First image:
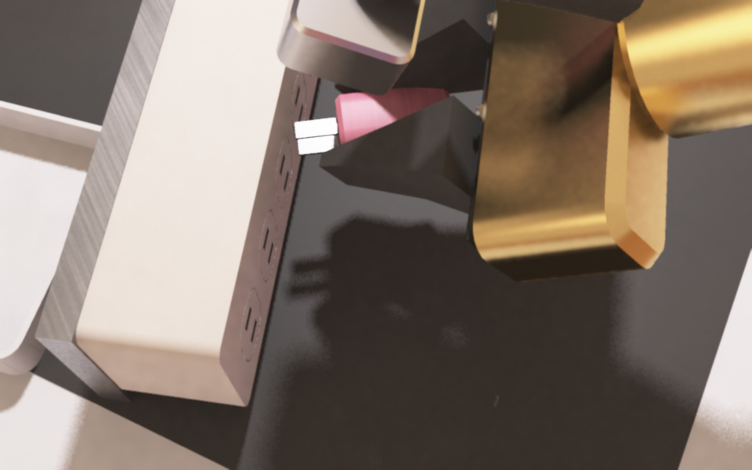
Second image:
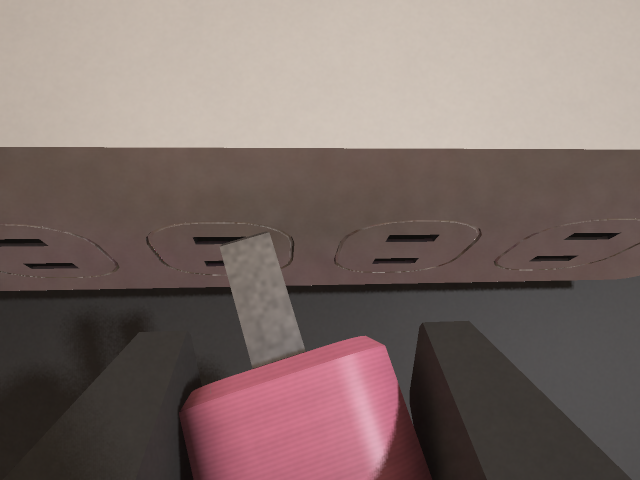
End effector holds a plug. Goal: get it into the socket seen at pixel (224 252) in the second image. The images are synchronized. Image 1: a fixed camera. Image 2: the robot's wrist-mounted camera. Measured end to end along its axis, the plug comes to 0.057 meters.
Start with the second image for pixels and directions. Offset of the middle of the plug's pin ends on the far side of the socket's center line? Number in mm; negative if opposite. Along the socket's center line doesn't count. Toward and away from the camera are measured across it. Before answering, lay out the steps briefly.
The second image: tip at (250, 252), socket at (224, 252)
The first image: tip at (296, 139), socket at (284, 173)
Let g be the gap along the axis, d the offset away from the second image's camera, and s the offset to the right in the second image
s ≈ 3.8 mm
In the second image it looks -0.1 mm out along the axis: 0.95 g + 0.3 d - 0.01 s = -0.1
In the first image it looks -12.7 mm across the axis (down is positive): 0.55 d - 0.84 s = -12.7
Solving: g = 5.4 mm, d = -17.3 mm
Answer: -17.3
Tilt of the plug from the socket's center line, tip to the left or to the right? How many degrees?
left, 16°
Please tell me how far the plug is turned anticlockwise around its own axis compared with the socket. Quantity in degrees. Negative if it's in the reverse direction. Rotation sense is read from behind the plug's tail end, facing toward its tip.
+3
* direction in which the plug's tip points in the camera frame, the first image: [-0.99, 0.12, -0.04]
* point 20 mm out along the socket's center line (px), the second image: (221, 373)
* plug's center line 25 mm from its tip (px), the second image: (304, 440)
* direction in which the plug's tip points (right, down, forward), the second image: [-0.30, -0.91, 0.28]
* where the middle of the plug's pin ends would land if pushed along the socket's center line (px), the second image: (250, 214)
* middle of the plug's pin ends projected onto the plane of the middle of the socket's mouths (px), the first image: (281, 138)
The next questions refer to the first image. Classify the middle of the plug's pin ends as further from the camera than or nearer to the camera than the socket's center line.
nearer
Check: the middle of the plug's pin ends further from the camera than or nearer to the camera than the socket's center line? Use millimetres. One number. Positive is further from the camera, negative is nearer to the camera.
-12.4
